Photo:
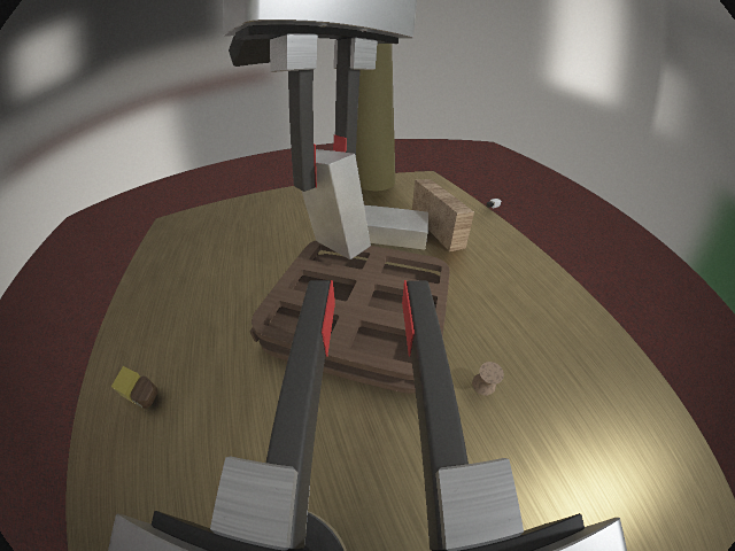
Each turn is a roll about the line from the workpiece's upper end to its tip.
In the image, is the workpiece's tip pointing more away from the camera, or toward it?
away
